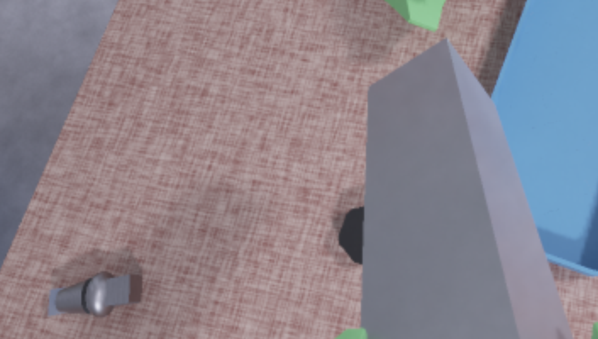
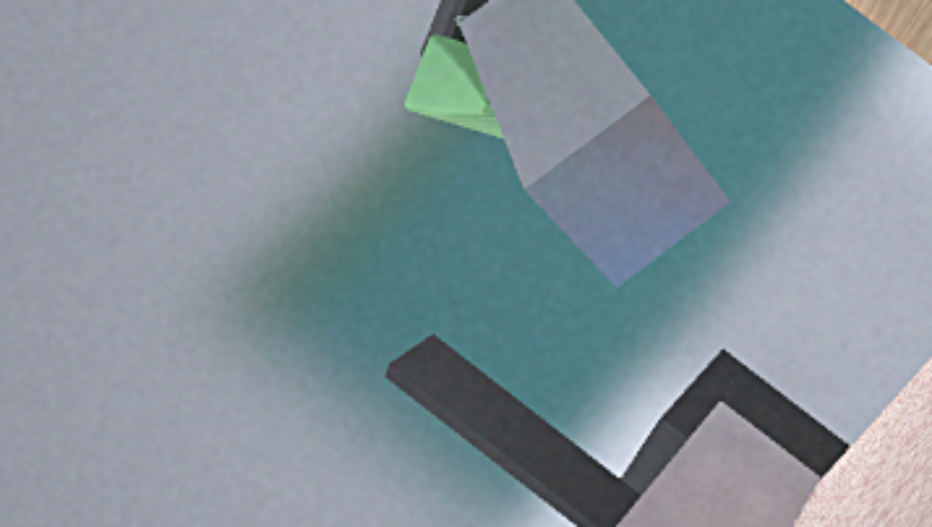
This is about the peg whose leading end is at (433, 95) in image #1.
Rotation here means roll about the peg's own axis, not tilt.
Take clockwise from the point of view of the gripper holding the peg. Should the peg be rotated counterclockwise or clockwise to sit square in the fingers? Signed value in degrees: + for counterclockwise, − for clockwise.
-31
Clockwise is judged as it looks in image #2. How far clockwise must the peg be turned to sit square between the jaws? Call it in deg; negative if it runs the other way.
-31
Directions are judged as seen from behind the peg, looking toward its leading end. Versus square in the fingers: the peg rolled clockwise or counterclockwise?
counterclockwise
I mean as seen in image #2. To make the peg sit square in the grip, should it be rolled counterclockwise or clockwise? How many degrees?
counterclockwise, 31 degrees
